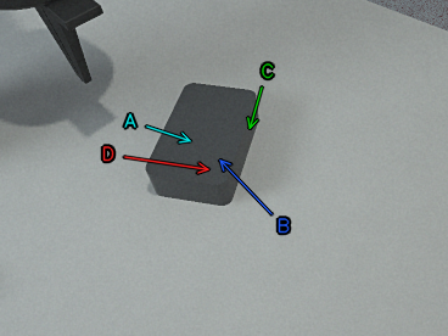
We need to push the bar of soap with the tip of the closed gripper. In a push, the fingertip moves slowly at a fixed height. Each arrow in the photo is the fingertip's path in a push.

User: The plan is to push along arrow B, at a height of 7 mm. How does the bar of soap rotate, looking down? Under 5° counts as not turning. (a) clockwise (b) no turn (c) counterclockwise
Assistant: a
